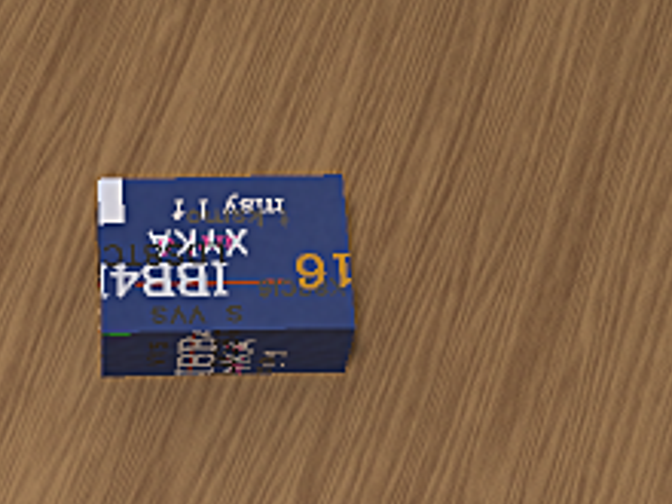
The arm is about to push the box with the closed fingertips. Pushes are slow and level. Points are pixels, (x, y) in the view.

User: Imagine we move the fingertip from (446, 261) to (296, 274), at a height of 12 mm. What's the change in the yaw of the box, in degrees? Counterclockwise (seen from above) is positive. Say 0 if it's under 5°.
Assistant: 0
